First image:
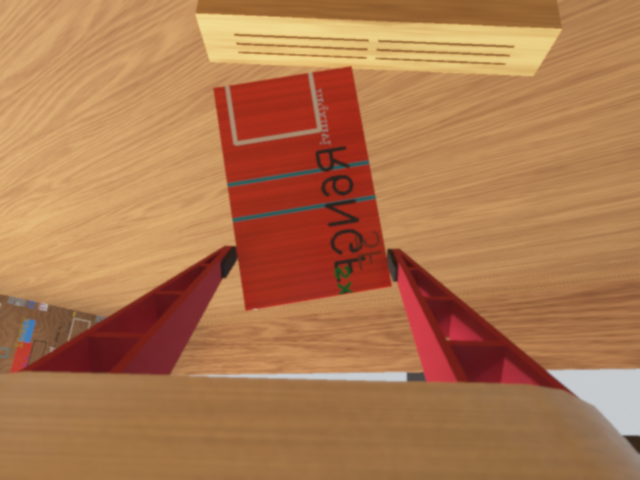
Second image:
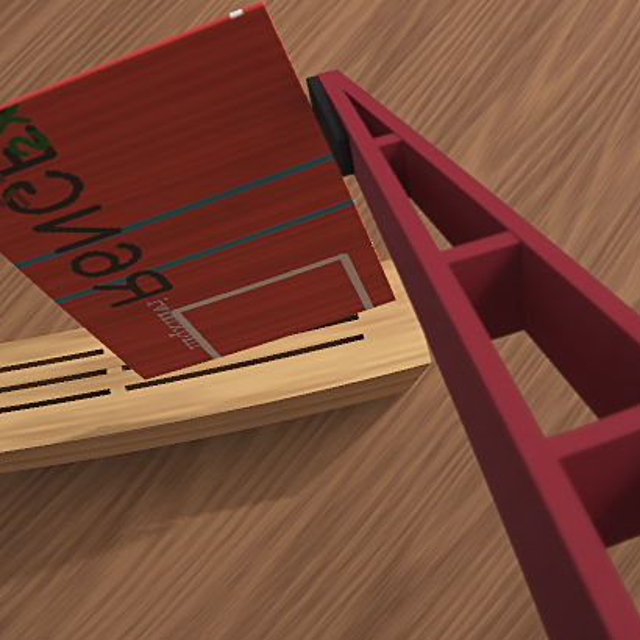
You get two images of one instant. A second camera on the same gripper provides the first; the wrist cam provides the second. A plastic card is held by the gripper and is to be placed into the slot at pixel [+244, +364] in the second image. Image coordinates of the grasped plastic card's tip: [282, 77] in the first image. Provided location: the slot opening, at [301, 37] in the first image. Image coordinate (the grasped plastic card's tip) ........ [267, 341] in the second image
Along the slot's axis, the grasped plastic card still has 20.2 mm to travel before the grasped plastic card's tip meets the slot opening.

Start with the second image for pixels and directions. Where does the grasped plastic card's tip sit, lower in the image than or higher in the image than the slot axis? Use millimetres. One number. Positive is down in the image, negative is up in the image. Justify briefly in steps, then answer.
Tip at [267, 341], slot at [244, 364]
Gap along the axis ≈ 20.2 mm
Pushed straight in, it lands at [270, 358]
Its miss has a component of 4.3 px up in the image
Scale that way ≈ 4.39 px/mm
Offset = 4.3 / 4.39 = 1.0 mm
Answer: -1.0

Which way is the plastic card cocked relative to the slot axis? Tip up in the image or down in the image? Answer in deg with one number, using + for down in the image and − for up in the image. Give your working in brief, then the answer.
Tip at [267, 341]
50 mm back along its center line: [172, 219]
If it were straight, that would be at [256, 276]
The difference has a component of 65.5 px up in the image
At about 6.25 px/mm, that's 65.5 / 6.25 = 10.5 mm
Its tail end leans asin(10.5 / 50) = 12° that way, so its tip points down in the image
Answer: +12

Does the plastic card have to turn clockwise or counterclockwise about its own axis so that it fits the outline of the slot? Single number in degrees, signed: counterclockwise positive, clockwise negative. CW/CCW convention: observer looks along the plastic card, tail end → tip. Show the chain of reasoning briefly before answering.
Across its tip, its midline runs from [151, 376] to [389, 300]
Matched to the slot, that would run from [150, 374] to [389, 302]
So it's rolled about 1° counterclockwise
Answer: -1
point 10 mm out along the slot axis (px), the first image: [299, 57]
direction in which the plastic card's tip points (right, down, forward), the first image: [-0.16, -0.98, 0.12]
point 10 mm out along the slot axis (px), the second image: [241, 356]
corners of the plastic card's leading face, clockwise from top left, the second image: [150, 374], [388, 298], [389, 302], [151, 378]
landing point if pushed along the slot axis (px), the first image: [286, 36]
